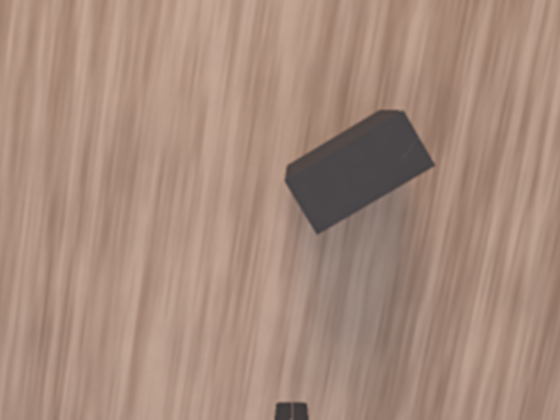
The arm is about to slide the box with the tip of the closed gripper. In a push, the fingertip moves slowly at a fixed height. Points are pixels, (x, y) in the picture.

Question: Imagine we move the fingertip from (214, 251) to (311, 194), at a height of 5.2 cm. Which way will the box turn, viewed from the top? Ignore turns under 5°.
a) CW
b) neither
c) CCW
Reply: b
